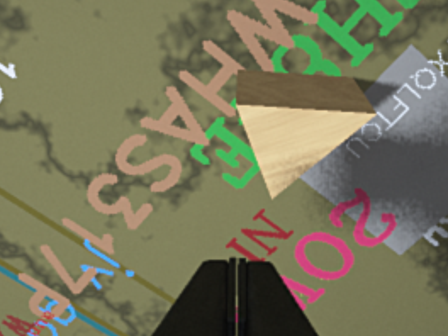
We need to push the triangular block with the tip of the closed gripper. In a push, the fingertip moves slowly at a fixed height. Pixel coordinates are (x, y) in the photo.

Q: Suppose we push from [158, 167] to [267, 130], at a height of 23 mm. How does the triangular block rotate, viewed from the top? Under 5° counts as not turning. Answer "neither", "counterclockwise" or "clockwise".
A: neither
